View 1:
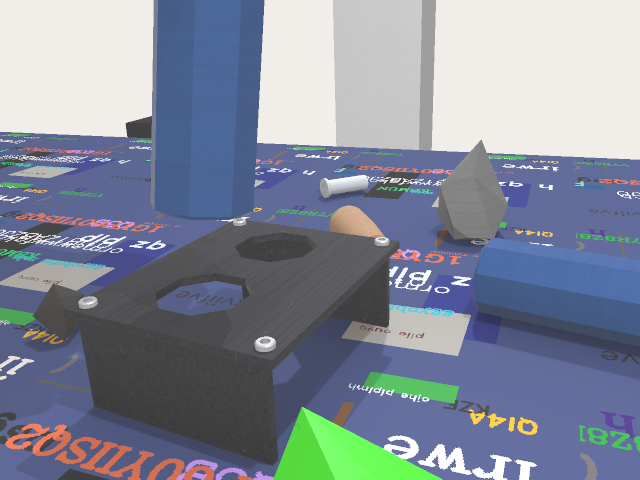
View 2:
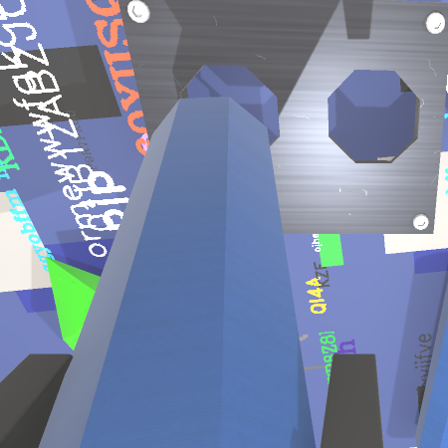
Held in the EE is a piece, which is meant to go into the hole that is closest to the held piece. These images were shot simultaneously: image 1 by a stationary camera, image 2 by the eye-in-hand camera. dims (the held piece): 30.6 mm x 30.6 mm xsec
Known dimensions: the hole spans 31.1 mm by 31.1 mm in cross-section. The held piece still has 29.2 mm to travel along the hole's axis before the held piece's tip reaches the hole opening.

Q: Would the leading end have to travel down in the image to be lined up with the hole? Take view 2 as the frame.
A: no
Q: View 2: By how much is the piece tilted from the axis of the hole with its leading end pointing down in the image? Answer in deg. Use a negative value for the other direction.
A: -3
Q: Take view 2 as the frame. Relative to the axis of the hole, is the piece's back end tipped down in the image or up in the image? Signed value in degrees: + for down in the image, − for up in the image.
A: 3
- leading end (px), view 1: (201, 210)
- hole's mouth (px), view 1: (203, 292)
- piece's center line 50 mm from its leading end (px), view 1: (207, 48)
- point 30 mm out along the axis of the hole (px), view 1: (194, 207)
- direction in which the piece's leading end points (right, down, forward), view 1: [-0.08, 0.97, 0.23]
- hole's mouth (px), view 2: (230, 115)
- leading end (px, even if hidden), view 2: (215, 151)
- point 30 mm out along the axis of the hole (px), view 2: (212, 143)
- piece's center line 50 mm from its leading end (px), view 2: (208, 234)
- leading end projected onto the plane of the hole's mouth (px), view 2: (232, 123)
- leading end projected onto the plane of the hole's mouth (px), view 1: (210, 293)
